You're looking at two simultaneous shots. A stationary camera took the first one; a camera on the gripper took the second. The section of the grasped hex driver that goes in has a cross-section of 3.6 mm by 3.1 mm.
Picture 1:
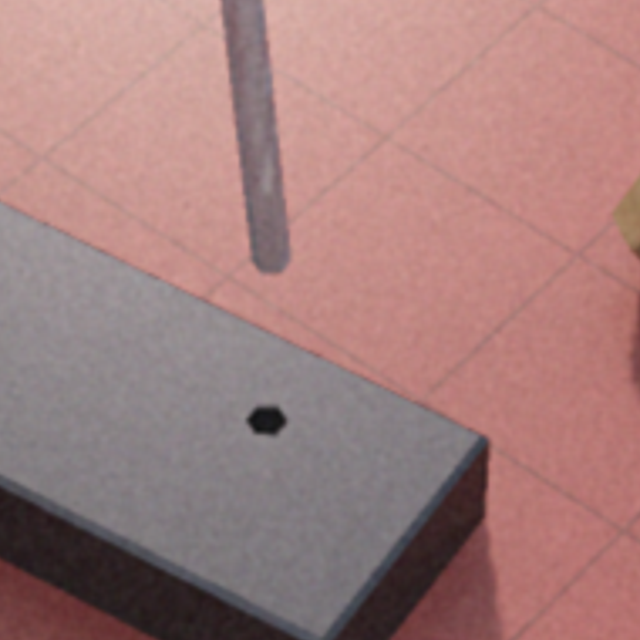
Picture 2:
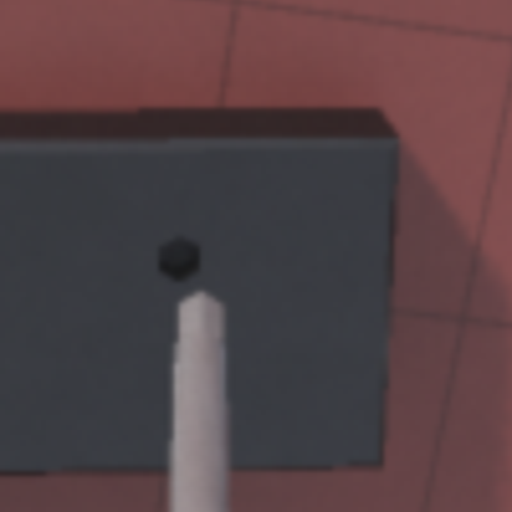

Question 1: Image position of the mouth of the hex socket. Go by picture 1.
[266, 420]
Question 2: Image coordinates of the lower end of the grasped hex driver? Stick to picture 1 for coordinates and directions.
[272, 263]
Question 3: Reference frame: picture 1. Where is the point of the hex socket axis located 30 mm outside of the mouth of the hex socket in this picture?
[262, 195]
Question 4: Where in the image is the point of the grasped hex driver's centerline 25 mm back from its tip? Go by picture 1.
[247, 47]
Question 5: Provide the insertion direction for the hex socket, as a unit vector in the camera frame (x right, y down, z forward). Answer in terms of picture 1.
[-0.02, 0.56, 0.83]
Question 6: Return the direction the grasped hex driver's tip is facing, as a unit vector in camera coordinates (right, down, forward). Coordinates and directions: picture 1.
[0.05, 0.61, 0.79]
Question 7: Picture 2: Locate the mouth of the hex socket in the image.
[179, 259]
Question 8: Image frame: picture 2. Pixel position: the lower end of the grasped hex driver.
[200, 314]
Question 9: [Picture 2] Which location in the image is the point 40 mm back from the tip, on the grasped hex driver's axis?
[199, 495]
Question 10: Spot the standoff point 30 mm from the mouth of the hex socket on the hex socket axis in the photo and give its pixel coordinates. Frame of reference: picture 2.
[212, 369]
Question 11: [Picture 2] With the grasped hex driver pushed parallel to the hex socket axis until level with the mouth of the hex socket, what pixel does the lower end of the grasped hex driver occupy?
[179, 244]
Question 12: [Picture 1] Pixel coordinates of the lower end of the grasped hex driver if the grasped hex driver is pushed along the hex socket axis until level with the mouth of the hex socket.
[274, 411]
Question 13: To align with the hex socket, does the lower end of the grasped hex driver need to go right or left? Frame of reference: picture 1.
left
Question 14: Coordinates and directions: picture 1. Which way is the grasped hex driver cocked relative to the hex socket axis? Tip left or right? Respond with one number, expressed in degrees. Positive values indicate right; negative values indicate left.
4
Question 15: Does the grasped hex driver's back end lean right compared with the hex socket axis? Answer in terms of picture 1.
no
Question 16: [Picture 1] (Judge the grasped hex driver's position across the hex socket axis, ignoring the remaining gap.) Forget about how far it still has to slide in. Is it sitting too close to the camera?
No
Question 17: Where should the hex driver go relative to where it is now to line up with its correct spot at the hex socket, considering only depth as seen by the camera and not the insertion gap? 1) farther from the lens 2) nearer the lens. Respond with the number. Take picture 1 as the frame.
2
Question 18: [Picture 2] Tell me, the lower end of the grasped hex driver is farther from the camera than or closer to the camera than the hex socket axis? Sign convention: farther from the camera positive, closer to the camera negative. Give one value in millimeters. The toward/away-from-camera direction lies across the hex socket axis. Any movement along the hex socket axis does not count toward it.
-1
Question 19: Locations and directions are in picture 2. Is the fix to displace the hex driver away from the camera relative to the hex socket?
Yes
